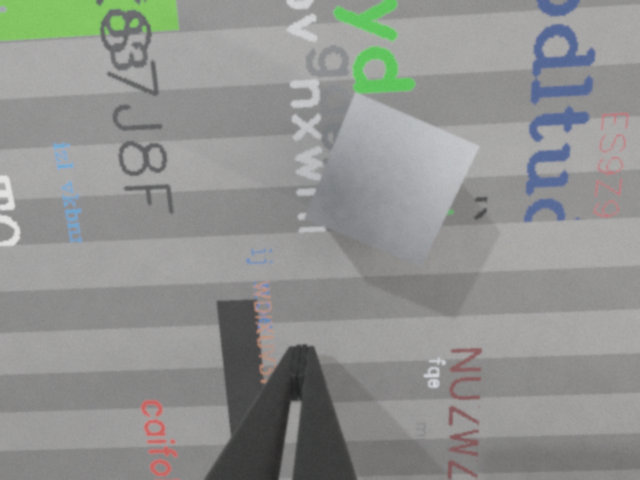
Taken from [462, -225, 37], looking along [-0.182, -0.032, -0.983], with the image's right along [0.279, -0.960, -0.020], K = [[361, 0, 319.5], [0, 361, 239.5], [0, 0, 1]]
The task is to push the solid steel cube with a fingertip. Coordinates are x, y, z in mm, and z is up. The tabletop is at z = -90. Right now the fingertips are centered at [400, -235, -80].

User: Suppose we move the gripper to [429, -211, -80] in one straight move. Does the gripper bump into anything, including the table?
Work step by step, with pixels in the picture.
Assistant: Path of the gripper's tip: [302, 355] to [256, 256]
Height above the table: 10 mm to 10 mm
Nothing is in the way.
Answer: No
